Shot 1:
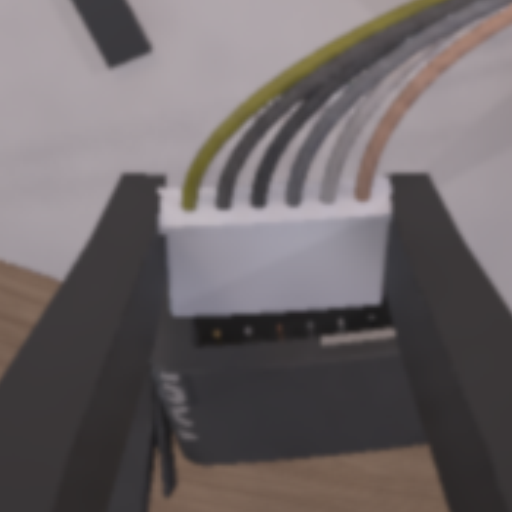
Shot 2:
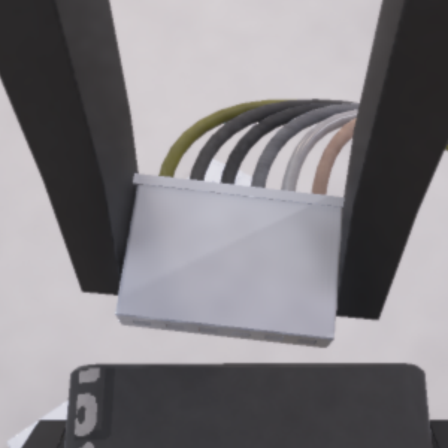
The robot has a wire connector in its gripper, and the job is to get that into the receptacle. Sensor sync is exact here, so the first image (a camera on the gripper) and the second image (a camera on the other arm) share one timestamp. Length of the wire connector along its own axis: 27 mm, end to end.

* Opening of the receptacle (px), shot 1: x=293, y=321
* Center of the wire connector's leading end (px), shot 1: x=275, y=294
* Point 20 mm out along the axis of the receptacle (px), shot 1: x=283, y=257
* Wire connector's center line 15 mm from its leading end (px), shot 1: x=275, y=246
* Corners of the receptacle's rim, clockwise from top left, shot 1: x=192, y=312, x=393, y=293, x=398, y=328, x=191, y=348
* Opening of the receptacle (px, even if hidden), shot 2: x=239, y=374
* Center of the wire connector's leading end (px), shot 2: x=224, y=332
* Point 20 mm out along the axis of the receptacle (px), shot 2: x=239, y=266
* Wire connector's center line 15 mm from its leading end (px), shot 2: x=233, y=254
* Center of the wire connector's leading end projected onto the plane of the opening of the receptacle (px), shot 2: x=224, y=375
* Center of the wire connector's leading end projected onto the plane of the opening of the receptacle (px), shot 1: x=279, y=318
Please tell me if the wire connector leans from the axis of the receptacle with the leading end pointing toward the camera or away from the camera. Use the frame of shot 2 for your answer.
Away
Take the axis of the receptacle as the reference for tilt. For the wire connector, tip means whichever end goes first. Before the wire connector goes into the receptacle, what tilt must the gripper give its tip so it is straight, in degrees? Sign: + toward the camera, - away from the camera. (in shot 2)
+2°
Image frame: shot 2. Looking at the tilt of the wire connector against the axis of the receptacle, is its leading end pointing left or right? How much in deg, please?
6° left
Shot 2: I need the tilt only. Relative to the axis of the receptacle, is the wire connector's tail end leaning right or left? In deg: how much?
6° right
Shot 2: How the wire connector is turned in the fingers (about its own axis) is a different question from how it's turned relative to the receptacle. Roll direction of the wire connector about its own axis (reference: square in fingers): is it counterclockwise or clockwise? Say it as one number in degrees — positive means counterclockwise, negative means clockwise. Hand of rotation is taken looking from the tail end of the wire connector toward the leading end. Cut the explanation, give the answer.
4
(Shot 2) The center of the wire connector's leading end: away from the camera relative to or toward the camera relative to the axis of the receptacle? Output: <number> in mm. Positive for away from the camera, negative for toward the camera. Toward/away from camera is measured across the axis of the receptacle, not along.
1
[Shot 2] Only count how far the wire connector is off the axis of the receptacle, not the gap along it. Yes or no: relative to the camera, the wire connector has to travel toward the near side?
Yes
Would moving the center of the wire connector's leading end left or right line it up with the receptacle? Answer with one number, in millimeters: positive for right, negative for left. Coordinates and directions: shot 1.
3
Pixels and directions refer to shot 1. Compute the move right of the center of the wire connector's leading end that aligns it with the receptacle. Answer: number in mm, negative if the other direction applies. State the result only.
3
